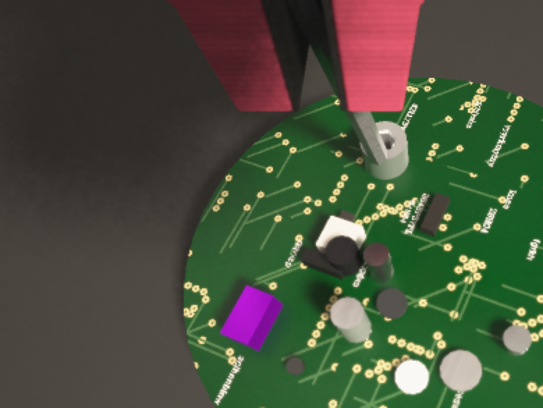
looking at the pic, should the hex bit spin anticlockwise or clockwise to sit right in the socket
clockwise
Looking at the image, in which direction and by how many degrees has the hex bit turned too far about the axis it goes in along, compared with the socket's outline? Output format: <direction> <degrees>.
counterclockwise 22
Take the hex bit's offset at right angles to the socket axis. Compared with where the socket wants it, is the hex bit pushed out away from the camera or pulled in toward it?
Pulled in
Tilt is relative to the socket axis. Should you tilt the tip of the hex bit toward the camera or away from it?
toward
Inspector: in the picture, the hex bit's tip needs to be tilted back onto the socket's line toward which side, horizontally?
Left
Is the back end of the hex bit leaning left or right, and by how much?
Left, 10°
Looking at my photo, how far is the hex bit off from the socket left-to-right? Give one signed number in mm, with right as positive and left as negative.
-1.3 mm
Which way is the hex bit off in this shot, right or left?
It's off to the left.
